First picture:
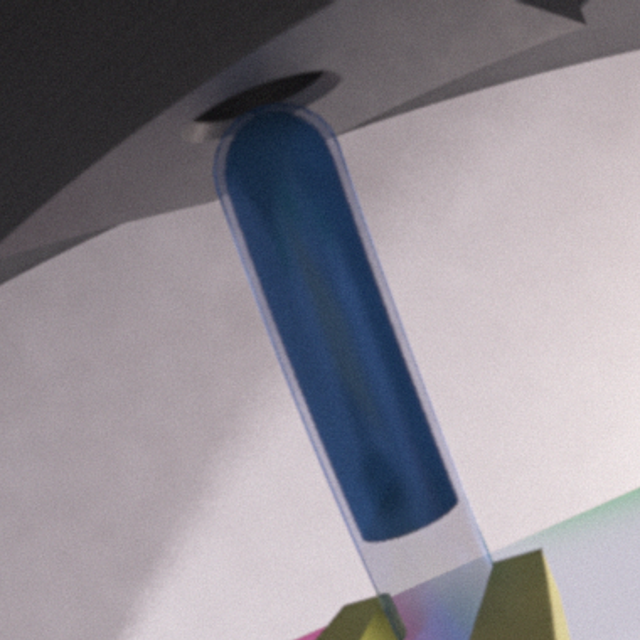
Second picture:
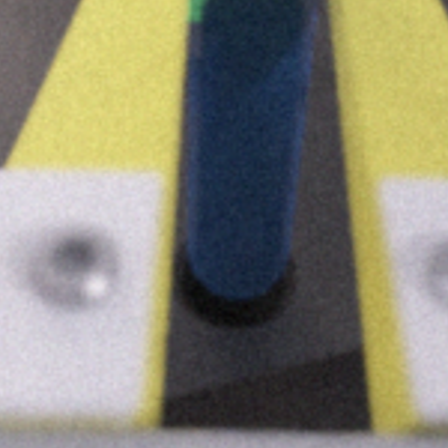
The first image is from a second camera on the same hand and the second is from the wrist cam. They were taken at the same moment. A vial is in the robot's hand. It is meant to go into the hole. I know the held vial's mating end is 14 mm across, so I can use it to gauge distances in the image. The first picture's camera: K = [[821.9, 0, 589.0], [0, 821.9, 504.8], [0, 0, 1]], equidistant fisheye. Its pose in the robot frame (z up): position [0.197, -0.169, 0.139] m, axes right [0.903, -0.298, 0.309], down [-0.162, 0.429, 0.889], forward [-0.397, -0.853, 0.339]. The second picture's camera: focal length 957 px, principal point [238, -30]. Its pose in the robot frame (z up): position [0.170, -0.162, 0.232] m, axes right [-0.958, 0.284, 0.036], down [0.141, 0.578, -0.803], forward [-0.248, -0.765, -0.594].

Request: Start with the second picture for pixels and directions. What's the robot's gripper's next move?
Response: It's lined up and straight, so push it straight in.
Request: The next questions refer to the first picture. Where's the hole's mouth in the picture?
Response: [262, 106]
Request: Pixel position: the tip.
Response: [258, 109]
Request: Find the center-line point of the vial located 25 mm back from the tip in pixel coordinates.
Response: [333, 323]
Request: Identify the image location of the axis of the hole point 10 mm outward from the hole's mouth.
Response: [290, 190]
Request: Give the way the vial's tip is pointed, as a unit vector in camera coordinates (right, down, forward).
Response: [-0.30, -0.89, -0.33]
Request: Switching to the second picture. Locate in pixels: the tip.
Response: [236, 274]
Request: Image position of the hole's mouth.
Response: [233, 274]
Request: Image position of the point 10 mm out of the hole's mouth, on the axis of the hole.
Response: [236, 228]
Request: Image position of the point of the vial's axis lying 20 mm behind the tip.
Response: [242, 180]
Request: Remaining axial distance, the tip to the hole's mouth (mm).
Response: 0.2 mm
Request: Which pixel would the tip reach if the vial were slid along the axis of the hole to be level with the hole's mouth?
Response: [236, 275]
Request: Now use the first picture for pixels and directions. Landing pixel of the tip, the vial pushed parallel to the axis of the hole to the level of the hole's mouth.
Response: [258, 108]
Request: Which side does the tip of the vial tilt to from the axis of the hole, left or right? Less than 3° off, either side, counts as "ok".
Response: ok
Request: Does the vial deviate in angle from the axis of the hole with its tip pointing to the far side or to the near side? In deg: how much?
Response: 0°
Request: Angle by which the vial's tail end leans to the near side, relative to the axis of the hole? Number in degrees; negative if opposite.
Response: 0
